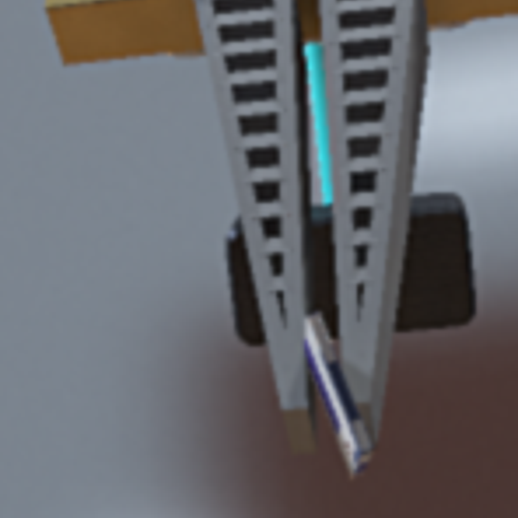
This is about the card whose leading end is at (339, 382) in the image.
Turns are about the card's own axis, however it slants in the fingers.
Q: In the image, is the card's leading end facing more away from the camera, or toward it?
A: Toward
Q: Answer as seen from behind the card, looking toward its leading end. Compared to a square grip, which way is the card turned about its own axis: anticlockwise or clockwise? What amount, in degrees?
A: 17 deg clockwise
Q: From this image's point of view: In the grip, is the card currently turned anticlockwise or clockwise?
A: Anticlockwise
